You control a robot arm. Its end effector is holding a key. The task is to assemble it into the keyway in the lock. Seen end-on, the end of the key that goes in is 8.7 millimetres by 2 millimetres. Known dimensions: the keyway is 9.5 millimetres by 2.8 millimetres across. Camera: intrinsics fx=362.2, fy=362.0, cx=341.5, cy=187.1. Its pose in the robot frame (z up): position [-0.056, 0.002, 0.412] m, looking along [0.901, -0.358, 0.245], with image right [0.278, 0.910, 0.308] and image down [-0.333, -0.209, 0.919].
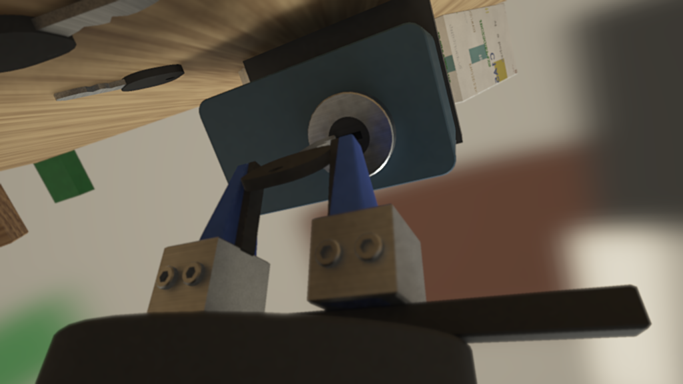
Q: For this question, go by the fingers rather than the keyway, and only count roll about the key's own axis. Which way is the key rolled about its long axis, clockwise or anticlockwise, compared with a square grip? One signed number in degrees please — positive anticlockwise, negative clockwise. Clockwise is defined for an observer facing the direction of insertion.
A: 0
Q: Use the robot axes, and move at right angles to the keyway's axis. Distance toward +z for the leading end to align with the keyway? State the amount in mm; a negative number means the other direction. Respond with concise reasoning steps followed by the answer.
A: Move to the right ≈ 5.7 mm, along [0.00, 0.95, 0.32]
Move toward the bottom of the picture ≈ -0.2 mm, along [0.00, -0.32, 0.95]
z: 5.7 × 0.32 + -0.2 × 0.95 = 1.6 mm
So: +1.6
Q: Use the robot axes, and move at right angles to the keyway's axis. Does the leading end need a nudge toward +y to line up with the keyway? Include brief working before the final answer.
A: Move to the right ≈ 5.7 mm, along [0.00, 0.95, 0.32]
Move toward the bottom of the picture ≈ -0.2 mm, along [0.00, -0.32, 0.95]
y: 5.7 × 0.95 + -0.2 × -0.32 = 5.5 mm
So: yes
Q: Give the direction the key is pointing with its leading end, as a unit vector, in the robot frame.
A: [1.00, 0.02, 0.00]
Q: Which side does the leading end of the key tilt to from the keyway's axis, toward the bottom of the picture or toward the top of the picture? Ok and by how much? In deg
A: 0°
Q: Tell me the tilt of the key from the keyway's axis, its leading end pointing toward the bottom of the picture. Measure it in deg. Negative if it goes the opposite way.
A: 0
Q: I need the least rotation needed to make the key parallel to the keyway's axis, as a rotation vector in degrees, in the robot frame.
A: [0, 0, -1]
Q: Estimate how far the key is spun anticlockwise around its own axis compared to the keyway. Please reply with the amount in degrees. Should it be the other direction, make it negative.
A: 0
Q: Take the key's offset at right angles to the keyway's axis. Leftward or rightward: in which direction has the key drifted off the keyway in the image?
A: Leftward
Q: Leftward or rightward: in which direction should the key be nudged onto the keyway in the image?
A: Rightward
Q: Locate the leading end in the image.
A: (331,138)
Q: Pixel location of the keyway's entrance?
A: (348,138)
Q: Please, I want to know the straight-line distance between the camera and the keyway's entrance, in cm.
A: 12.6 cm
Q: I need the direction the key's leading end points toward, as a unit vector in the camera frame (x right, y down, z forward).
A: [0.29, -0.34, 0.90]
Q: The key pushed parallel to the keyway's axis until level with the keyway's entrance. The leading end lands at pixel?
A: (333,137)
